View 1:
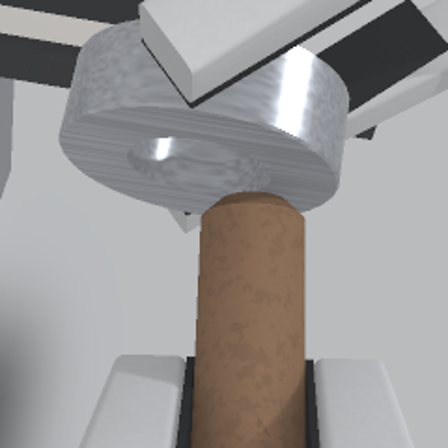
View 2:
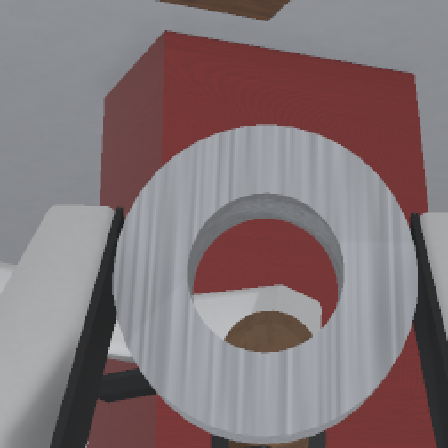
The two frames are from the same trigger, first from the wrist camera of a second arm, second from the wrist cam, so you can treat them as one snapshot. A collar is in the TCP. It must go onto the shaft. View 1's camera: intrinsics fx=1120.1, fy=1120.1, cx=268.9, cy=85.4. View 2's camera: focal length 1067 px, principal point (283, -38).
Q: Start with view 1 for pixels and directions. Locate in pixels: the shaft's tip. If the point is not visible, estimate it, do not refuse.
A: (253, 203)
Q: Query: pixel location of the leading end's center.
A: (198, 168)
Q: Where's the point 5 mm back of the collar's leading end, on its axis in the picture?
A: (205, 128)
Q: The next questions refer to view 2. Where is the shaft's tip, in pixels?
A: (269, 356)
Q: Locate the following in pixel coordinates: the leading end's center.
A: (265, 290)
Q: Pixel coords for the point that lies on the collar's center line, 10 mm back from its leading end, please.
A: (266, 270)
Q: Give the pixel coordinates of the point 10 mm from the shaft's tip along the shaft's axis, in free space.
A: (269, 329)
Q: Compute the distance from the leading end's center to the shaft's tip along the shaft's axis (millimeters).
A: 4 mm
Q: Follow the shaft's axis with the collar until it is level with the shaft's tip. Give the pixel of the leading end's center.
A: (265, 300)
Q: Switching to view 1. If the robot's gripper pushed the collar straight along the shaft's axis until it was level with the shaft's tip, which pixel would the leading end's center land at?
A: (197, 199)
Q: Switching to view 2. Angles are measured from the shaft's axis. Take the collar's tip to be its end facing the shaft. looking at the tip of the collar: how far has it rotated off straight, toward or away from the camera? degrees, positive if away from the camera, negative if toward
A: +7°
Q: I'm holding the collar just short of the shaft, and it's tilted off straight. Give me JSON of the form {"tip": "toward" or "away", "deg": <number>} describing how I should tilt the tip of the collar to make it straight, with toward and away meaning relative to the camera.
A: {"tip": "toward", "deg": 7}
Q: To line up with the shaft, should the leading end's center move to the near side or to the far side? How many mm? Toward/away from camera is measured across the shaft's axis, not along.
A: Near side, 6 mm
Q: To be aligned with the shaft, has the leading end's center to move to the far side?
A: No
